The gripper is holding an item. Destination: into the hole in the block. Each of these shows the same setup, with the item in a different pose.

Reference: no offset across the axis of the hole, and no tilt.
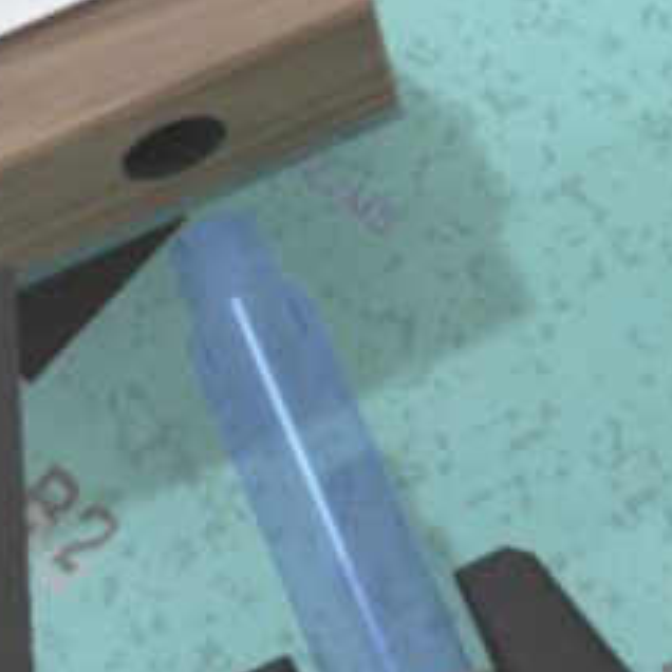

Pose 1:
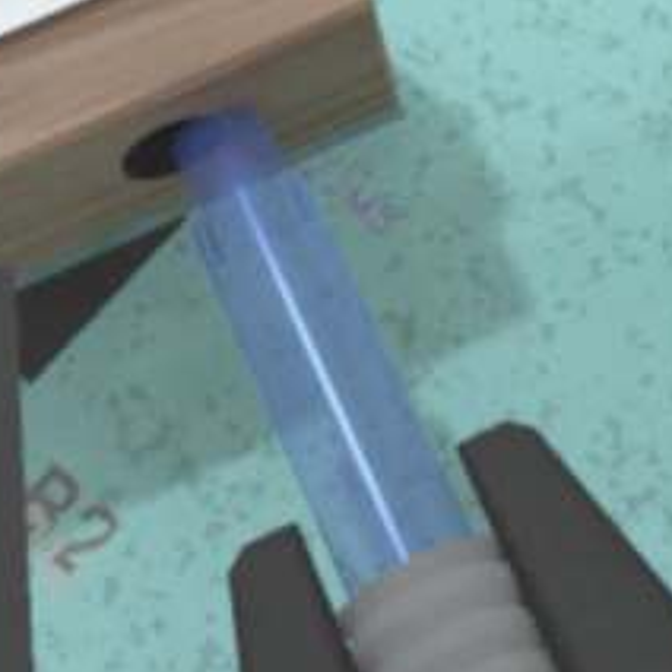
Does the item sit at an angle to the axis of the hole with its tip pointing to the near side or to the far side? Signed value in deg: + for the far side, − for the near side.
0
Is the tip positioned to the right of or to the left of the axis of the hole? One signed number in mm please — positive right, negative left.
4.1
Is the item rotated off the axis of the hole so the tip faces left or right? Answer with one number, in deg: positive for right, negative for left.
-1
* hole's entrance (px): (174, 148)
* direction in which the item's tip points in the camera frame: [-0.45, -0.75, 0.48]

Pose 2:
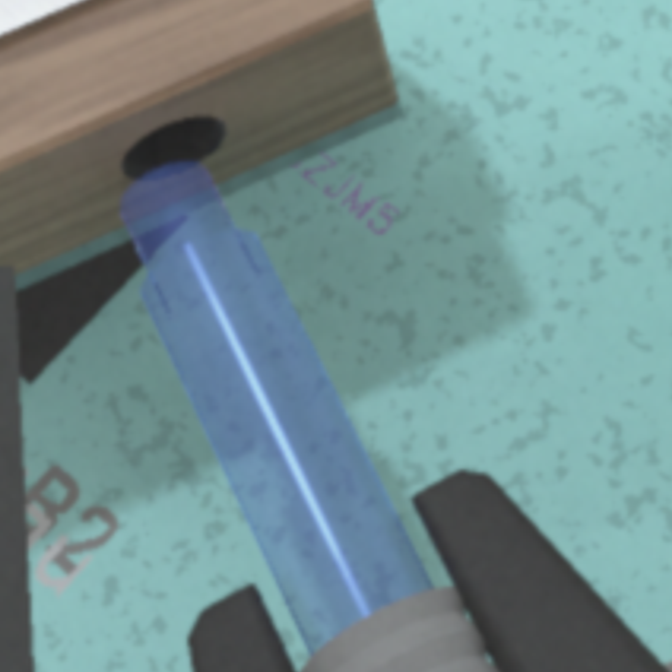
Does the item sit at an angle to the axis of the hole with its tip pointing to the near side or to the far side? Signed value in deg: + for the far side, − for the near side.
0
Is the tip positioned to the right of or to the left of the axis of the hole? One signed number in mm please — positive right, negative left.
-2.3
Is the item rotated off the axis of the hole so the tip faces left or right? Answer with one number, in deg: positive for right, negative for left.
-3
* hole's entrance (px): (174, 148)
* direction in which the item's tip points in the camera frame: [-0.48, -0.74, 0.48]

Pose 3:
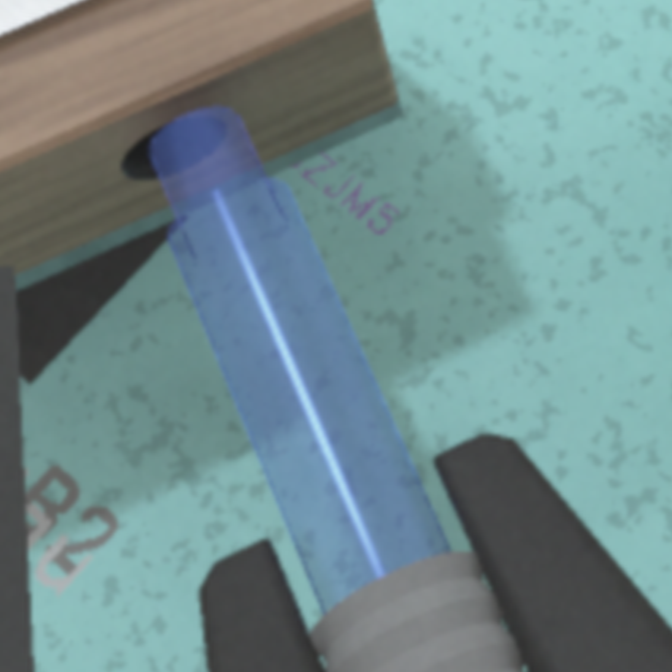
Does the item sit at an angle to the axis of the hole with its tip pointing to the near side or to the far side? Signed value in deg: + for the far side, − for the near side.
0
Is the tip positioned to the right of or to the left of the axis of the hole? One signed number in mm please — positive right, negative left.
2.2
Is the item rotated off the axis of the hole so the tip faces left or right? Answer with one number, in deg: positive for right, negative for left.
0
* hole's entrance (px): (174, 148)
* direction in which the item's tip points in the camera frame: [-0.44, -0.76, 0.48]

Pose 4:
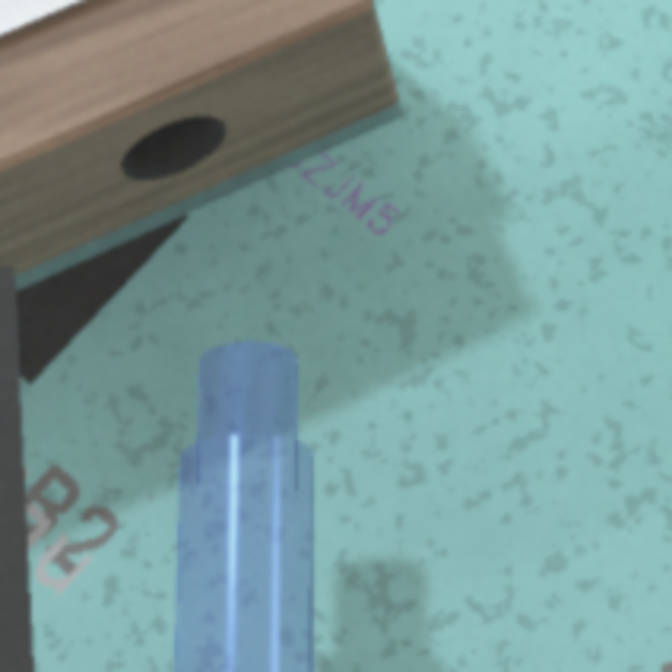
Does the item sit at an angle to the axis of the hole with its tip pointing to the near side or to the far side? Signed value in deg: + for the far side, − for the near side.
-1
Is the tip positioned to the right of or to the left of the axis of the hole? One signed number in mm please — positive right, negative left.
-1.1
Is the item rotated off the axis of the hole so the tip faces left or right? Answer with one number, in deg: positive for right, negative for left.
22
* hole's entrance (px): (174, 148)
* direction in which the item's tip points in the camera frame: [-0.06, -0.85, 0.52]

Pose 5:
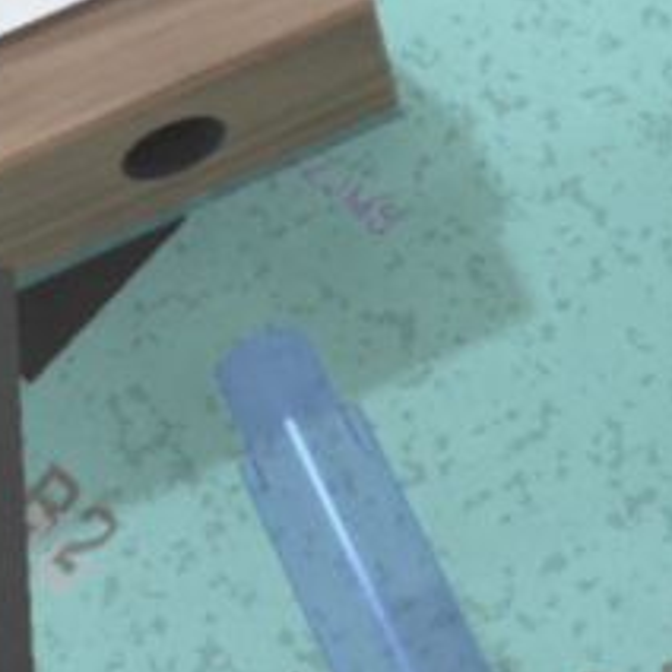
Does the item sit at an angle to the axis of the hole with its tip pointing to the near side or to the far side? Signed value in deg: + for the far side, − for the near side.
0
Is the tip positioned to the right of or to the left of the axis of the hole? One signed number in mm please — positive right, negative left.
-0.1
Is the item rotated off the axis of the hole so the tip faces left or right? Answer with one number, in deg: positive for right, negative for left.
-2
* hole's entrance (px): (174, 148)
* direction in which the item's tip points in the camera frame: [-0.47, -0.74, 0.48]

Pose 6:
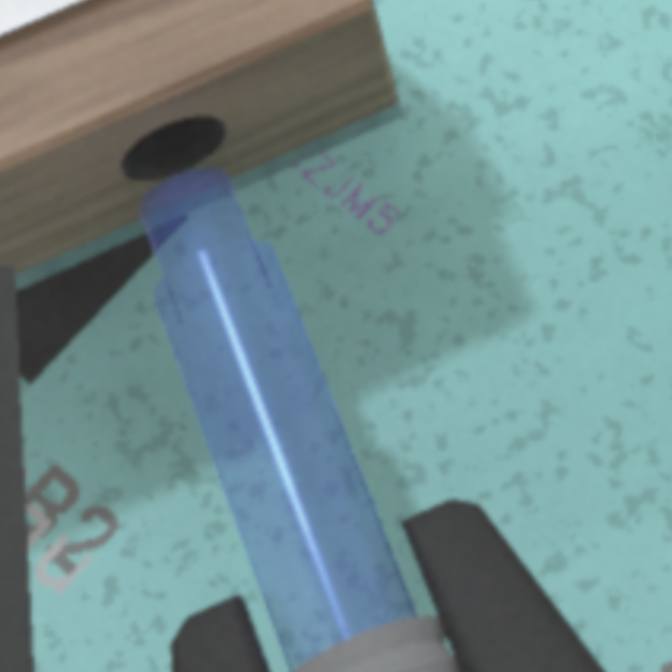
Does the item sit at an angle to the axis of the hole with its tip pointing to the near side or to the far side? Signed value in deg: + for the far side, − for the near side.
-1
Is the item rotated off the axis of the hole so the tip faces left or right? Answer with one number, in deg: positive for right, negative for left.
2
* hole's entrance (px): (174, 148)
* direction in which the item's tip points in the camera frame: [-0.41, -0.78, 0.48]

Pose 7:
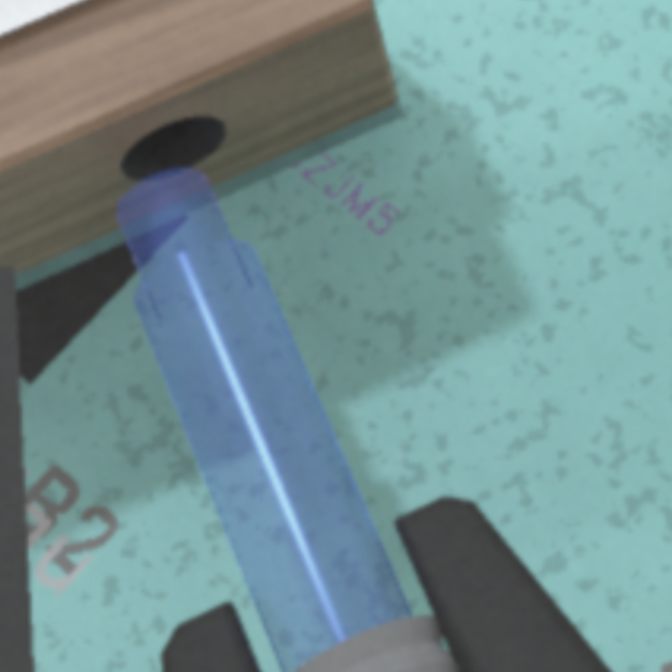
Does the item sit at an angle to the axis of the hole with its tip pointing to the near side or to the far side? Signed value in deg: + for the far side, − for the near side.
0
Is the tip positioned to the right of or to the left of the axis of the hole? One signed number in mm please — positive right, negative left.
-2.7
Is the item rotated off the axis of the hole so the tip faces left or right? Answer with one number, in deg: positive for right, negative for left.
0
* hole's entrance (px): (174, 148)
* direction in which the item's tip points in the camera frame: [-0.44, -0.76, 0.48]
